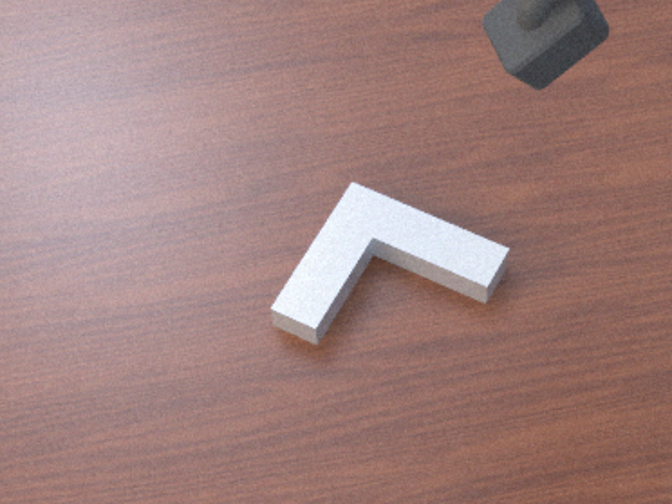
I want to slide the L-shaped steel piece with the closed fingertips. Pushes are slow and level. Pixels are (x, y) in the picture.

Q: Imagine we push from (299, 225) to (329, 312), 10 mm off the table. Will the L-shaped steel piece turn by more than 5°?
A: Yes
